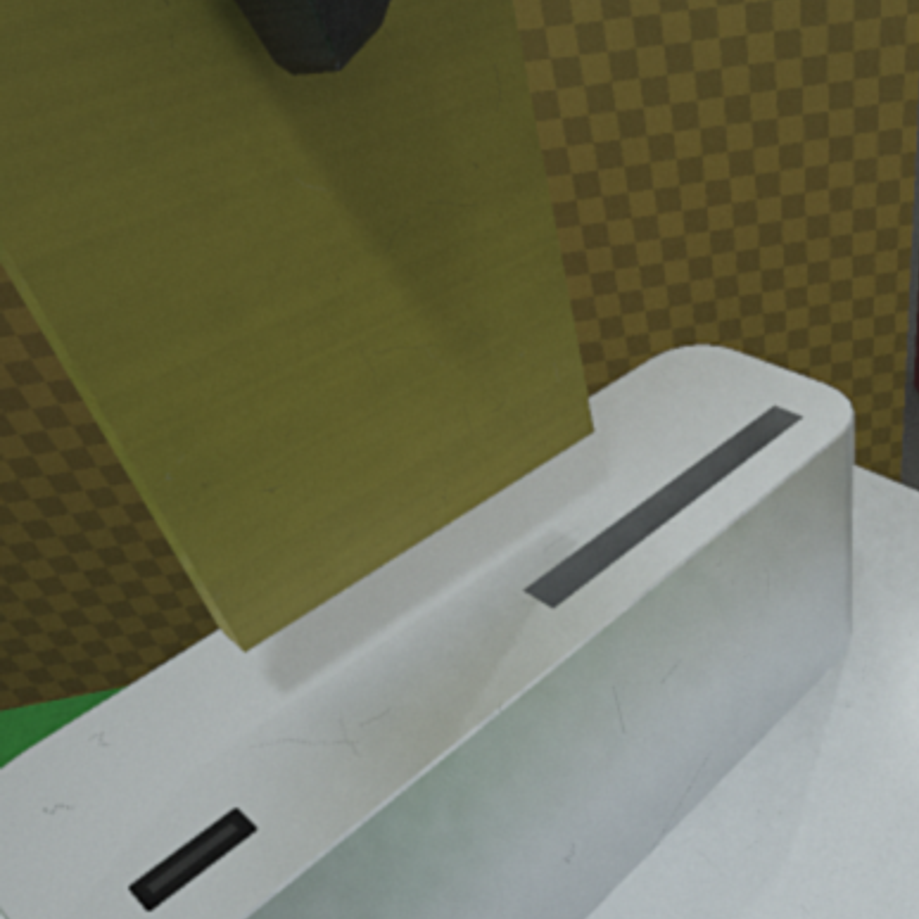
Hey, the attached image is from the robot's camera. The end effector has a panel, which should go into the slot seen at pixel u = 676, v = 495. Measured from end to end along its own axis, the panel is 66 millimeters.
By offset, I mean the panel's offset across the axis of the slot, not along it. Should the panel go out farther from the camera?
Yes

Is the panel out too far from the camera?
No

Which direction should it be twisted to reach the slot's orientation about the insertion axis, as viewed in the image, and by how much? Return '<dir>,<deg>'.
counterclockwise,2

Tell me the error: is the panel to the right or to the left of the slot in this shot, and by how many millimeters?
To the left, 34 millimeters
